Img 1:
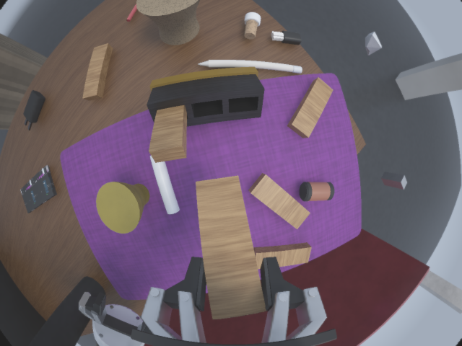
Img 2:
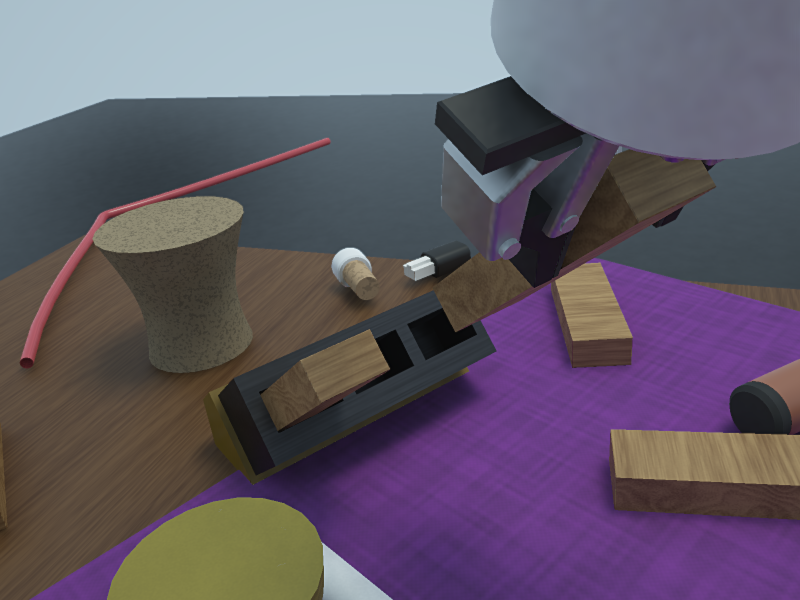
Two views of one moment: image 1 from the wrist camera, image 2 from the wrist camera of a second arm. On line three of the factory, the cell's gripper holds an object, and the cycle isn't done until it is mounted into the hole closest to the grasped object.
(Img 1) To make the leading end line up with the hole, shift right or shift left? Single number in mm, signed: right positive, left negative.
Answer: -1
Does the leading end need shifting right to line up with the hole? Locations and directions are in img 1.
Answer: No
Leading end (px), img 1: (217, 184)
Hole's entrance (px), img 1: (207, 108)
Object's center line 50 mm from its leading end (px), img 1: (229, 260)
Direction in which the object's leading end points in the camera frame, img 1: [-0.17, -0.83, 0.54]
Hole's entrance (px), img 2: (376, 361)
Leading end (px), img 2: (476, 294)
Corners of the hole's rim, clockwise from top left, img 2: (337, 355), (395, 329), (414, 365), (356, 394)
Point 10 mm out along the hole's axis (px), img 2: (385, 354)
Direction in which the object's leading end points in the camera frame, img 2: [-0.39, 0.31, 0.87]
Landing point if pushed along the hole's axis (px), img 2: (378, 359)
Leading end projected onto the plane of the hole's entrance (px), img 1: (208, 108)
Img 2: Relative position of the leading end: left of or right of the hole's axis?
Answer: Right
